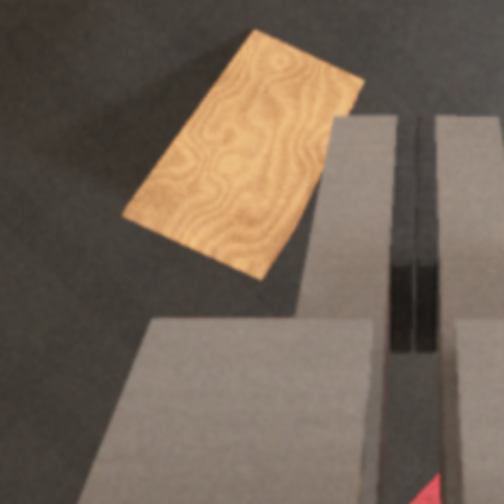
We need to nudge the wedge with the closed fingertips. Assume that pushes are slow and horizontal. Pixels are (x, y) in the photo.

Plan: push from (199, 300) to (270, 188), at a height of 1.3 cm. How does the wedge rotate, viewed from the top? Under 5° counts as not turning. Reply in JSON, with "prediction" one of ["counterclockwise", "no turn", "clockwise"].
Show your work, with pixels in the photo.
In the photo, it goes mostly up.
The center of mass is at (253, 159).
The push's line passes right of the center of mass.
Pushing up, right of the center of mass, turns it counterclockwise.
Answer: {"prediction": "counterclockwise"}
